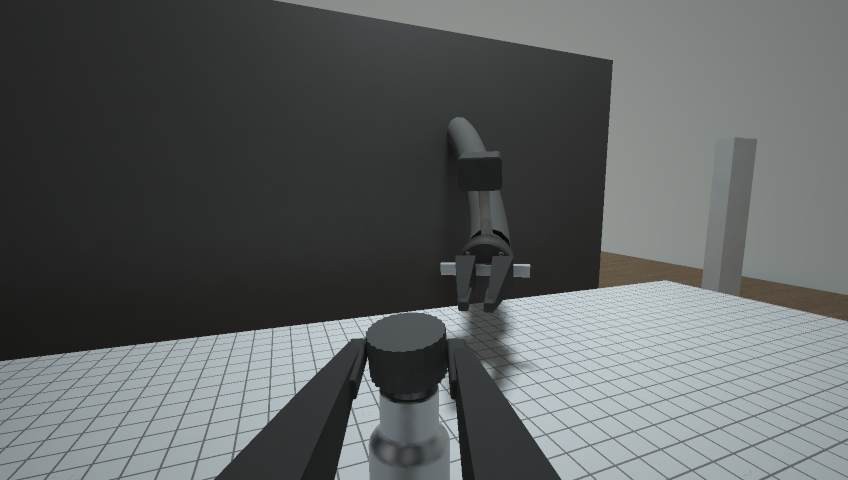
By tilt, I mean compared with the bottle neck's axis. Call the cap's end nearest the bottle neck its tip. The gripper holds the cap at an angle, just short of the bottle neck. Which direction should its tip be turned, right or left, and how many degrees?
Left, 4 degrees

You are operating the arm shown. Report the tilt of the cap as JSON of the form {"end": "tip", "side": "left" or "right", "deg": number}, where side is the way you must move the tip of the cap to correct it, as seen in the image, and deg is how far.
{"end": "tip", "side": "left", "deg": 4}

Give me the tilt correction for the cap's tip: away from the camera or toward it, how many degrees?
Toward the camera, 7°

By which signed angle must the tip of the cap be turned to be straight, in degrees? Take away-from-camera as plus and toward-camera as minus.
-7°

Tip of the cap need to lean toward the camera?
Yes

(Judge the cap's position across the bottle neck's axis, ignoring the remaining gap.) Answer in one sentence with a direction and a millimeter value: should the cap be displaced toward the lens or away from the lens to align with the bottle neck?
It should be displaced 2.0 mm away from the lens.
